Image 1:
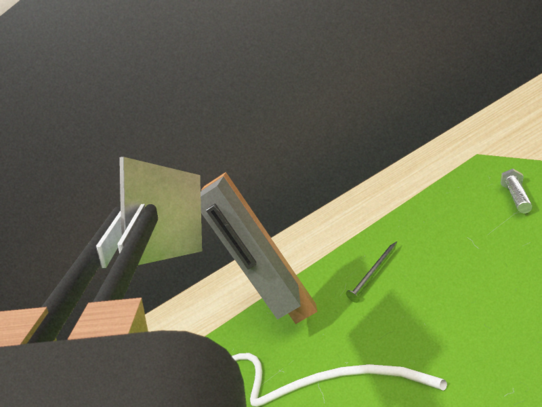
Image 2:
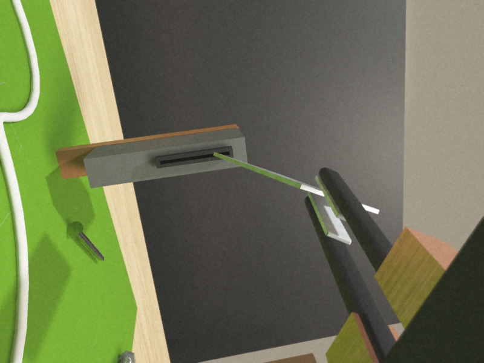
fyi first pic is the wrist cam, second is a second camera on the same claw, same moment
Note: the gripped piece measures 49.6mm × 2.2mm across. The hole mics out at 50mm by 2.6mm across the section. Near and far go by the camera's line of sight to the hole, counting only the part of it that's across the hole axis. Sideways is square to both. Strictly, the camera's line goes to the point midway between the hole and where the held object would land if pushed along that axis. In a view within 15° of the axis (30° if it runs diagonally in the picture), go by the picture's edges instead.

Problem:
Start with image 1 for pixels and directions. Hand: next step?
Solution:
Swing the gripped piece's back end 18° right and 9° away from the camera, pivoting on its tip. Twist it 29° counterclockwise, as seen from its back end. Shift the gripped piece 27.2 mm right and 18.1 mm away from the camera. Then push it straight in.
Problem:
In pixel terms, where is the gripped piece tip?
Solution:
(199, 213)
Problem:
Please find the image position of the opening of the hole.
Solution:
(231, 238)
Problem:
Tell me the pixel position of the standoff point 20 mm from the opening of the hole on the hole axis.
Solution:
(228, 247)
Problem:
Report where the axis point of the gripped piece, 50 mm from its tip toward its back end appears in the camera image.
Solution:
(163, 212)
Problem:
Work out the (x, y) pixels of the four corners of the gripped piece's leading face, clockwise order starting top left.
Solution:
(197, 175), (200, 175), (202, 251), (199, 251)
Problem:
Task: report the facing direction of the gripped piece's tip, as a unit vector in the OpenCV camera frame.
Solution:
[0.22, 0.04, 0.97]
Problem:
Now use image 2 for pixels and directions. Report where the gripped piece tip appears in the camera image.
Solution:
(246, 164)
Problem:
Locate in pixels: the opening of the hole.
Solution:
(195, 157)
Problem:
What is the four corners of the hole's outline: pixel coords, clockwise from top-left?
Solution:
(159, 161), (229, 151), (229, 154), (160, 164)
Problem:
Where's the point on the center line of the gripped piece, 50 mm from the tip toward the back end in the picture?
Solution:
(291, 181)
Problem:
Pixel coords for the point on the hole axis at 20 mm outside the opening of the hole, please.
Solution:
(195, 165)
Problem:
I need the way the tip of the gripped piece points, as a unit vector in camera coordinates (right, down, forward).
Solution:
[-0.46, -0.21, 0.86]
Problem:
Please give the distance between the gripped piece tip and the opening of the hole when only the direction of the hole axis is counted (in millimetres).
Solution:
31.7 mm
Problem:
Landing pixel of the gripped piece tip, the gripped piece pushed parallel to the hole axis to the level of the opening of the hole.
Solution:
(240, 153)
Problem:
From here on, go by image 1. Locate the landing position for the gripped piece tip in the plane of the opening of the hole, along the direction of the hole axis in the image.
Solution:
(207, 201)
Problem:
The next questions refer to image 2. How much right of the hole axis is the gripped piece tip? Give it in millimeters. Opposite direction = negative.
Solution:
32.5
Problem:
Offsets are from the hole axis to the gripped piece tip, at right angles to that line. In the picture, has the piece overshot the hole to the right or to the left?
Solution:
It has overshot to the right.
